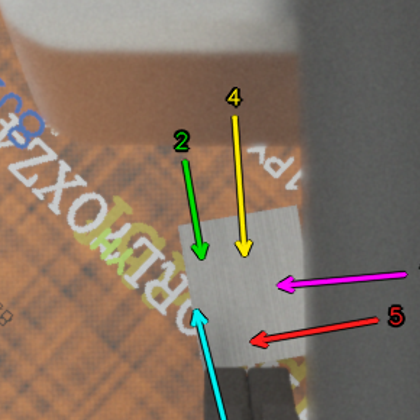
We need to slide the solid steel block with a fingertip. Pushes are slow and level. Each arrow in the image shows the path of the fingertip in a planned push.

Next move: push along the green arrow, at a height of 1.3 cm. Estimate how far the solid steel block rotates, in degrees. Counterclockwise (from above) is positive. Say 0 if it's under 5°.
21
